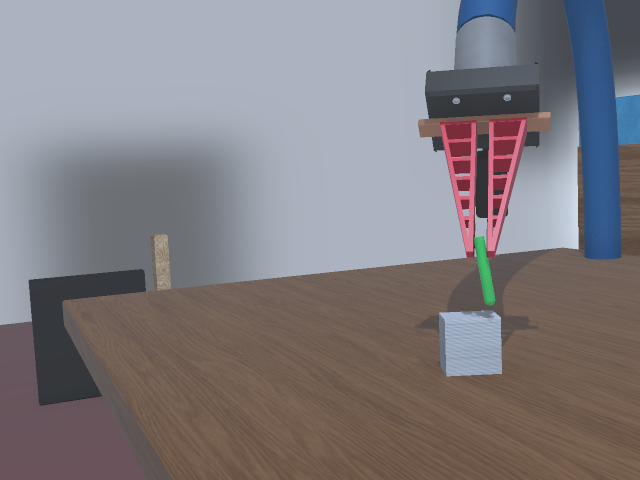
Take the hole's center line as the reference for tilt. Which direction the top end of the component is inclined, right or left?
It is inclined to the left.
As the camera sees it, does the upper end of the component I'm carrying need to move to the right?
Yes
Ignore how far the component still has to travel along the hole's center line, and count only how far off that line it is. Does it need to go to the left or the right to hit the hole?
left
